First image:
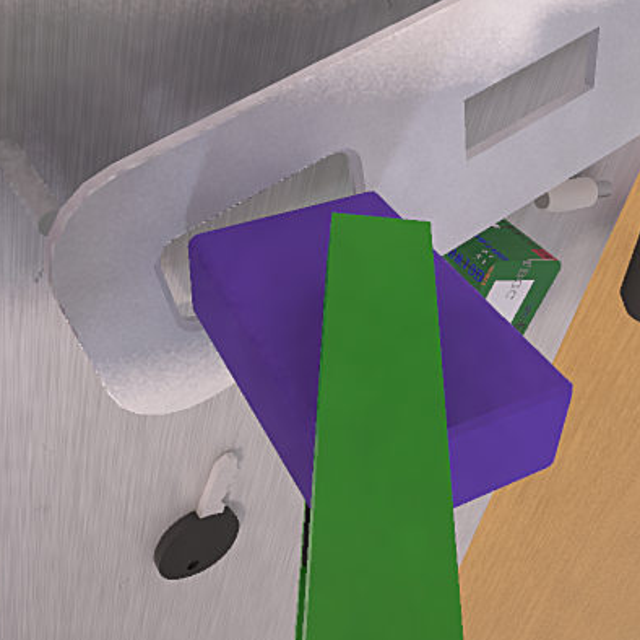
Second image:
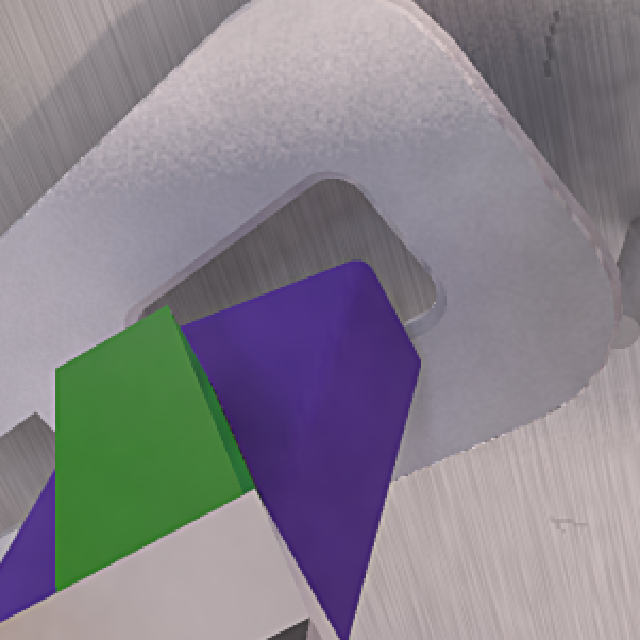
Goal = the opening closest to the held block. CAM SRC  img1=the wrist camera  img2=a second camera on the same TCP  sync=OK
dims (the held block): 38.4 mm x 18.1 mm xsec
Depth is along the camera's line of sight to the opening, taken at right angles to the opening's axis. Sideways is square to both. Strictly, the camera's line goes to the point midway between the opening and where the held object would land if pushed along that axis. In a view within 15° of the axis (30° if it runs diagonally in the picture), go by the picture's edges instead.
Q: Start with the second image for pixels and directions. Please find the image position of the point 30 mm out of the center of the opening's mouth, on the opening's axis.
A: (183, 448)
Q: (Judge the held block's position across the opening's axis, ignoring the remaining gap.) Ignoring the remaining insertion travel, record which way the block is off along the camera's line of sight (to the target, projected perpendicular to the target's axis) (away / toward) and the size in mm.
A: Away, 1.1 mm
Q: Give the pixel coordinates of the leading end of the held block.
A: (265, 356)
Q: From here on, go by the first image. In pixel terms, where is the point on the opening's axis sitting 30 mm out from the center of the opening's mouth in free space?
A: (357, 334)
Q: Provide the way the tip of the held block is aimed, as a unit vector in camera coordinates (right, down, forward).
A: [-0.46, -0.53, 0.72]
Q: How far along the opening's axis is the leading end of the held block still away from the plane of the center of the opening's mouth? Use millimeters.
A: 6.2 mm
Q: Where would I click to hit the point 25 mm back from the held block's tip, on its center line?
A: (348, 328)
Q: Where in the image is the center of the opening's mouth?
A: (270, 241)
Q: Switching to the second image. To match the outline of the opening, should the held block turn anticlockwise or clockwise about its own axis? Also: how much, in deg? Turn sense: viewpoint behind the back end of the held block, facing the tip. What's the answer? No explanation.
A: 14 deg anticlockwise
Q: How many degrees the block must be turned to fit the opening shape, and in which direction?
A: 14° counterclockwise
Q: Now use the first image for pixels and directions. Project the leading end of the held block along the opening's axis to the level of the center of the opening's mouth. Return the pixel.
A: (268, 231)
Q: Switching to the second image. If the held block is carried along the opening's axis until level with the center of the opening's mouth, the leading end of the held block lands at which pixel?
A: (280, 331)
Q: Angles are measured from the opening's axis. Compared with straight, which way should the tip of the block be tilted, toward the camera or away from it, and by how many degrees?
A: Toward the camera, 3°
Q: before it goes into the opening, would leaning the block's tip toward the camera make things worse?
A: no
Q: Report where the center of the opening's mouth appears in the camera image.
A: (270, 317)
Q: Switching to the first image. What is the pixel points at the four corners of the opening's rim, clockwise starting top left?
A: (157, 254), (352, 148), (365, 230), (188, 332)
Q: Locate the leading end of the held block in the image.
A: (285, 249)
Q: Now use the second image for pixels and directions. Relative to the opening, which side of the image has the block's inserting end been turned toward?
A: Left
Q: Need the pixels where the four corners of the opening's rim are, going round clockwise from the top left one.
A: (122, 326), (335, 170), (447, 307), (219, 433)
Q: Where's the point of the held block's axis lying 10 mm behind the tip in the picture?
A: (246, 399)
